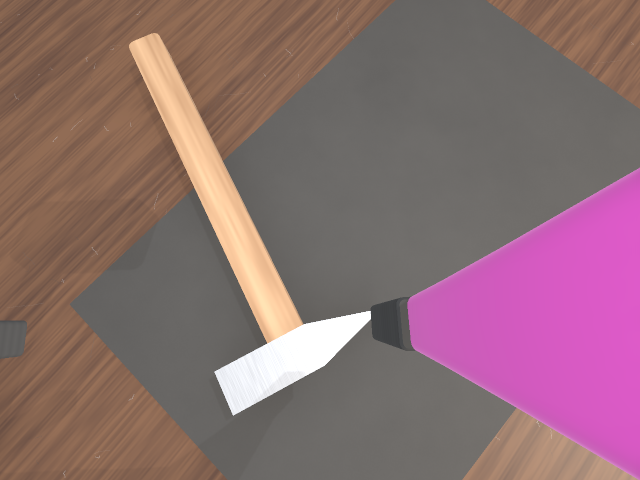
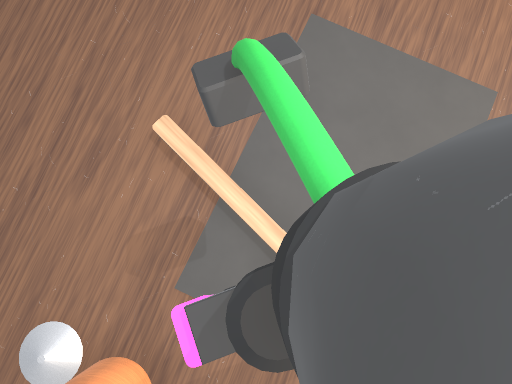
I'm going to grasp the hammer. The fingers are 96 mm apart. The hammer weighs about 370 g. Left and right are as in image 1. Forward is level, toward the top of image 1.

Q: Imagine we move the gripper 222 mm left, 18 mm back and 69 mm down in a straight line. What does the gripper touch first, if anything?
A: Nothing
